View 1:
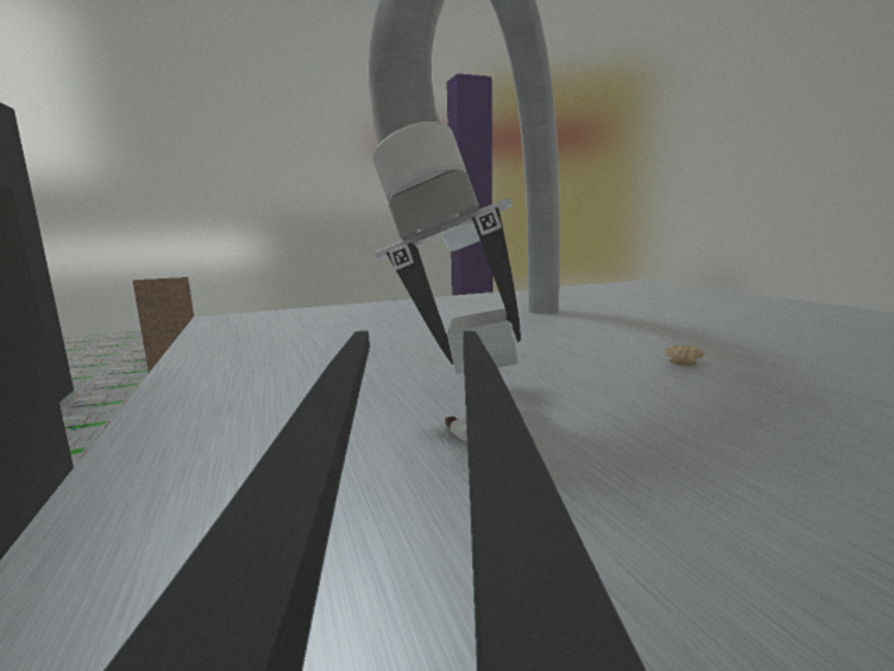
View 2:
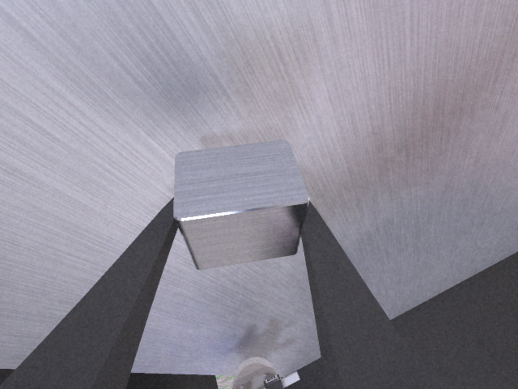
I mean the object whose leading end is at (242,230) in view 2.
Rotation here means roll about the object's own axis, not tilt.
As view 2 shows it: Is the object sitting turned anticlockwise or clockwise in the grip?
anticlockwise
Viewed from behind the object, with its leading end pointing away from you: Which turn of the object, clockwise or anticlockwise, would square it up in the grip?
clockwise
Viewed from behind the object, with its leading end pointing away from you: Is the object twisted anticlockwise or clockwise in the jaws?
anticlockwise
